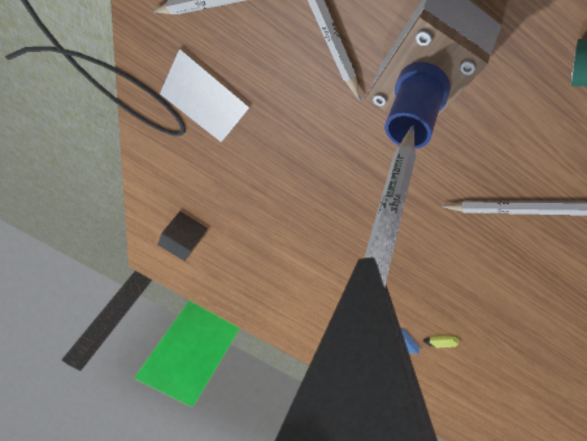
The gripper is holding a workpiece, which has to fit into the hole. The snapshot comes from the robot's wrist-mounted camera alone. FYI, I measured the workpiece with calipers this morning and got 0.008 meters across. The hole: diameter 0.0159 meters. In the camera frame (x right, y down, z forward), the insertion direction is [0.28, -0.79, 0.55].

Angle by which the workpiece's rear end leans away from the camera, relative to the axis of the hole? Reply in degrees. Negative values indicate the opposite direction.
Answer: -4
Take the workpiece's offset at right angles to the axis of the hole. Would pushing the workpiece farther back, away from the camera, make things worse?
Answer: No
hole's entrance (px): x=407, y=131
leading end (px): x=412, y=126
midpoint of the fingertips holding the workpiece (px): x=373, y=271
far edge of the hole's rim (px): x=403, y=144
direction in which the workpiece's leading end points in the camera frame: [0.22, -0.76, 0.61]
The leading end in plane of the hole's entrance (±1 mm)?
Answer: yes
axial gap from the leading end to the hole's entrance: 0.000 m
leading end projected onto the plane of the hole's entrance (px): x=412, y=125
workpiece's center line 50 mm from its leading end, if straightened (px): x=376, y=233
